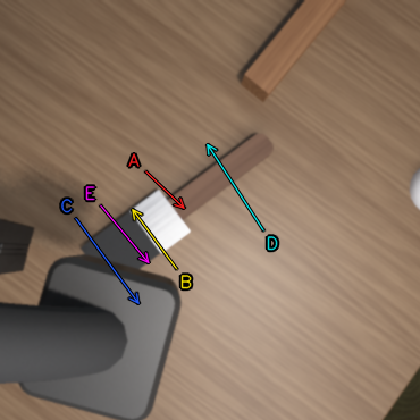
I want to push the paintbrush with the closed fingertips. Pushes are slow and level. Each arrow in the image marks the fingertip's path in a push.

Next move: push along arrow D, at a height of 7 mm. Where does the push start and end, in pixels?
From (263, 230) to (207, 144)

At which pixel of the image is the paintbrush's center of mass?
(170, 213)

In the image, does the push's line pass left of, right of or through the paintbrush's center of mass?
Right of it

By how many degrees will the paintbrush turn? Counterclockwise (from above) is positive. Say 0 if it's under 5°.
29
